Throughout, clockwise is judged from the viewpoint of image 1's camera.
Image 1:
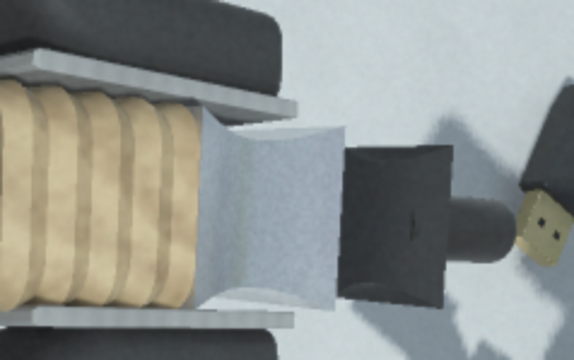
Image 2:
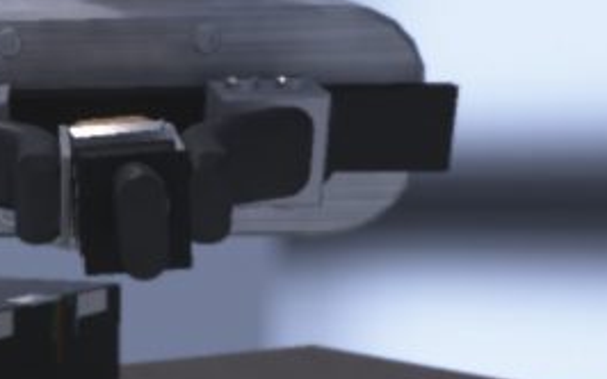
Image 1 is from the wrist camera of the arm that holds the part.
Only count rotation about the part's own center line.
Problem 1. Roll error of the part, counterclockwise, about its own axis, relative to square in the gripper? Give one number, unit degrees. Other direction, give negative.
-4.2

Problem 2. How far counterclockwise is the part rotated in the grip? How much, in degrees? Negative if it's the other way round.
-4.2
